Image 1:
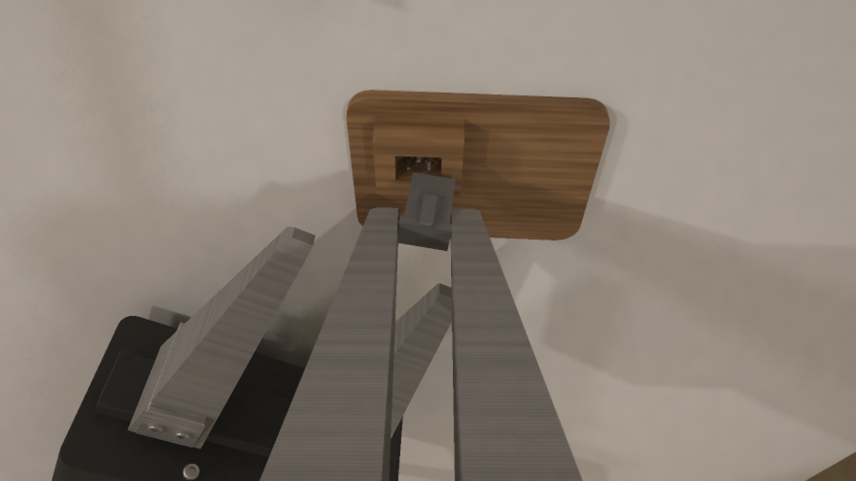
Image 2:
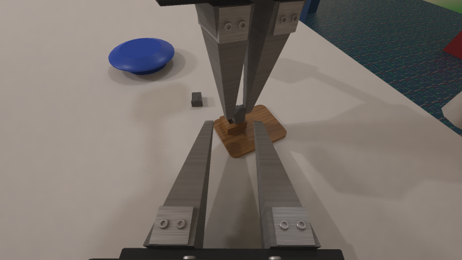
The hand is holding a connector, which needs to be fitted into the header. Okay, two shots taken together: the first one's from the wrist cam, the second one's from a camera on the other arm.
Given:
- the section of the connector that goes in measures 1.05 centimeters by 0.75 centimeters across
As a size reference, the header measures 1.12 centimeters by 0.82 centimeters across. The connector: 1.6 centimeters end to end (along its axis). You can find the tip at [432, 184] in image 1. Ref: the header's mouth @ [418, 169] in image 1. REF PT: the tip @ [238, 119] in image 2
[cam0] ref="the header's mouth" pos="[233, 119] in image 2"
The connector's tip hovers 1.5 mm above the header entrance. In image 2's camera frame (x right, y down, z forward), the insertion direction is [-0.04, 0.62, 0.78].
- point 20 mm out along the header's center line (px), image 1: [413, 231]
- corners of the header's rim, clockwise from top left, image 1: [394, 155], [441, 157], [440, 182], [395, 180]
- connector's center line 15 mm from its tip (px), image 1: [424, 233]
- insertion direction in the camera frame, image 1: [0.05, -0.76, 0.64]
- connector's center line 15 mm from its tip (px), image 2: [238, 109]
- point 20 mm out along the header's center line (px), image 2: [234, 104]
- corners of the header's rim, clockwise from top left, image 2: [226, 118], [236, 114], [240, 120], [230, 124]
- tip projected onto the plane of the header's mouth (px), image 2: [238, 120]
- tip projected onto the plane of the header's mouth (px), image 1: [433, 180]
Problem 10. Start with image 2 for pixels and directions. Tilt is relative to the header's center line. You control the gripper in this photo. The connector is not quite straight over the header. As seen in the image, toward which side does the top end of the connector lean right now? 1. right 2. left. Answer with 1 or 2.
2
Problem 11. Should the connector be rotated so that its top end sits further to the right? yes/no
yes
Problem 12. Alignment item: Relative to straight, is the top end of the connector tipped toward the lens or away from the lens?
The top end is tipped 6° toward the lens.
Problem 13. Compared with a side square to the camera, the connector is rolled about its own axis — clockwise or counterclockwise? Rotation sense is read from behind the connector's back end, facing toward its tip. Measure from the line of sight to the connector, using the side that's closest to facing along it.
counterclockwise
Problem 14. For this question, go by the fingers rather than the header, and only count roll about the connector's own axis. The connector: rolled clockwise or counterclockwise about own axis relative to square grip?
clockwise
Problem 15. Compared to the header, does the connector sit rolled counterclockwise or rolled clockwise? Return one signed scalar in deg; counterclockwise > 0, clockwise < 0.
-5
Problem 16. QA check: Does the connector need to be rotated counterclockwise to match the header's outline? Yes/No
Yes
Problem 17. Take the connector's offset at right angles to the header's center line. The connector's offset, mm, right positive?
5 mm
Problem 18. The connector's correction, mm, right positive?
-5 mm
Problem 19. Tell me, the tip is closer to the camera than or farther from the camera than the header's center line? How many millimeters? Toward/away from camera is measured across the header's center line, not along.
closer, 1 mm
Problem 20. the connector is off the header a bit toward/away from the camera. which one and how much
toward, 1 mm
